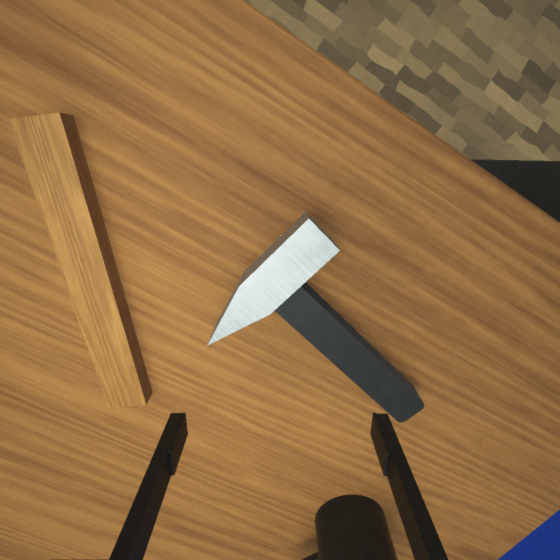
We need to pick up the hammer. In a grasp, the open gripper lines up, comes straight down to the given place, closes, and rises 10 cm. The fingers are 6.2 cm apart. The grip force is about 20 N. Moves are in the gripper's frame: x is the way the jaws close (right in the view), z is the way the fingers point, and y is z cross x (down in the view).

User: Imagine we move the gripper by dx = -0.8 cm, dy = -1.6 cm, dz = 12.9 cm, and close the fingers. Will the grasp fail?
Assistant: Yes
